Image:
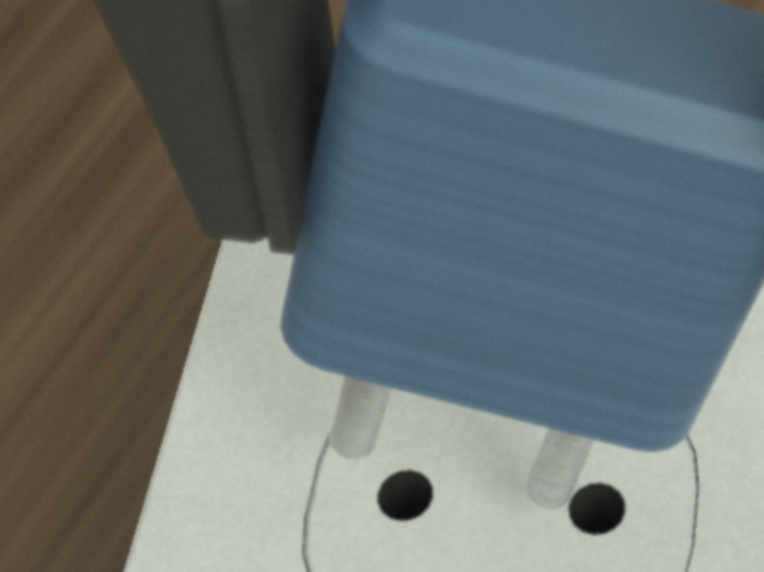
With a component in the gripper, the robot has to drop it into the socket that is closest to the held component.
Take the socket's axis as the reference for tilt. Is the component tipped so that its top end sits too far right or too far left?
right
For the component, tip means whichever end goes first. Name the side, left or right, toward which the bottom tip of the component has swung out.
left
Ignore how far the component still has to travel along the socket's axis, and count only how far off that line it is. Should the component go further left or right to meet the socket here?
right
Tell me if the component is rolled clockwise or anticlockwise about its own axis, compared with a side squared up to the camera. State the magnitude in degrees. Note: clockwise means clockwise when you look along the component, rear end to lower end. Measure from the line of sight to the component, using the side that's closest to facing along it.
anticlockwise, 5.9°
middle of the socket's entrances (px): (500, 501)
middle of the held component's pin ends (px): (449, 467)
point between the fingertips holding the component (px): (560, 201)
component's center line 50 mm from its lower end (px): (577, 100)
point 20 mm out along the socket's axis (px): (473, 395)
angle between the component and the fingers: 14.2°
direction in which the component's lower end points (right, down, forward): [-0.23, 0.68, 0.69]
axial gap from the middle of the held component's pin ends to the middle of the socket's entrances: 7.8 mm
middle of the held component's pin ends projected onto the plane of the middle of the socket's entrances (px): (460, 506)
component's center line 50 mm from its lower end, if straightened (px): (353, 132)
